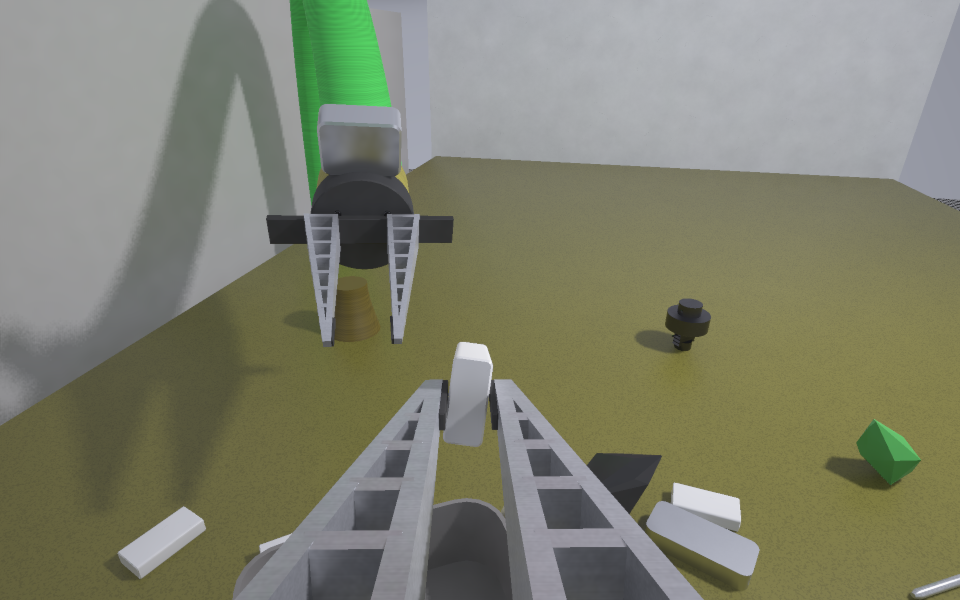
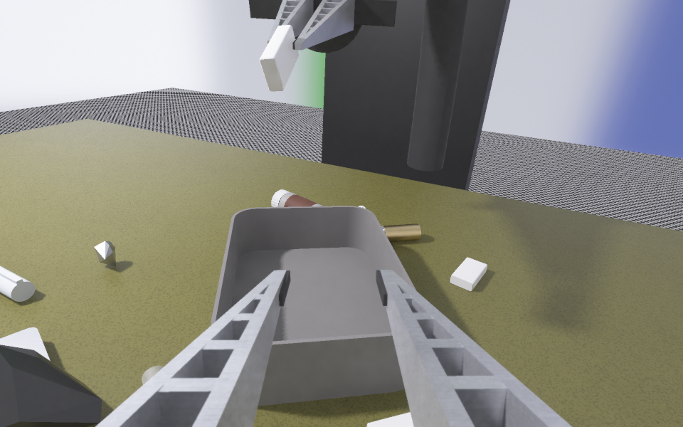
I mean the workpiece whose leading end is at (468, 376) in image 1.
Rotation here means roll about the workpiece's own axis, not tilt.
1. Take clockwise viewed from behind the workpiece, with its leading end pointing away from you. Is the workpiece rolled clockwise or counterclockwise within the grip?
clockwise
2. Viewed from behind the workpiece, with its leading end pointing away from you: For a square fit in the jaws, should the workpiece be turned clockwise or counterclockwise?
counterclockwise
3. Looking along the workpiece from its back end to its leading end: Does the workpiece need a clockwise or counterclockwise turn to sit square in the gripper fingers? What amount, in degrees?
7.9° counterclockwise
